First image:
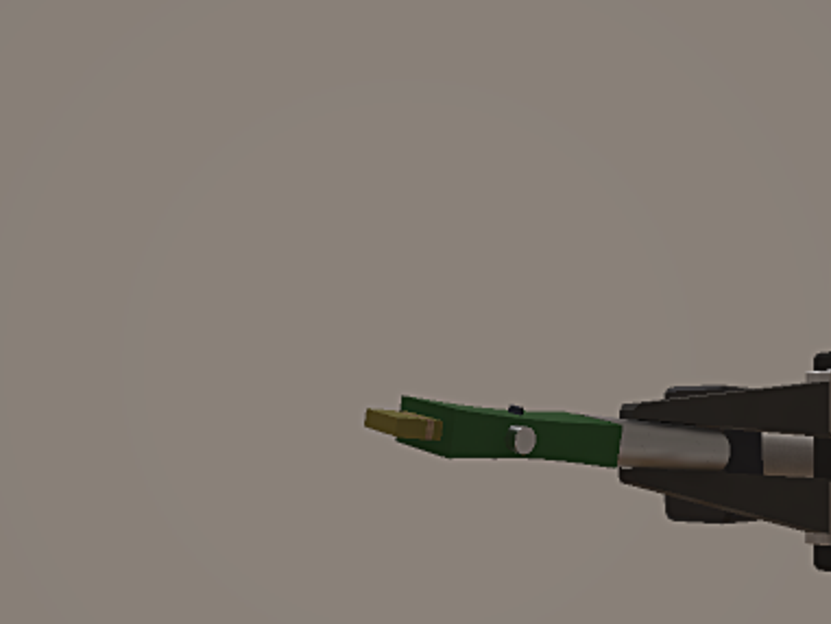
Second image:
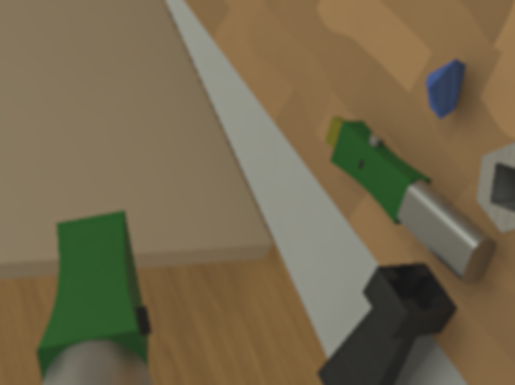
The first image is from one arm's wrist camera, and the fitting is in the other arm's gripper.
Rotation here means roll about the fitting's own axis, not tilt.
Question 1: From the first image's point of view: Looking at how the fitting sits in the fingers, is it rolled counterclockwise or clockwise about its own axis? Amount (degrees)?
10 degrees clockwise
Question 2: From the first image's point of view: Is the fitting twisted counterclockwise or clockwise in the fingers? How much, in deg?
10 degrees clockwise
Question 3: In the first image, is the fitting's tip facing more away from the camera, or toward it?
toward
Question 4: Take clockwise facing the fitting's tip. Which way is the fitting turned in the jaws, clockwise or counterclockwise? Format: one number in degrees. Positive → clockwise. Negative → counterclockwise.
10
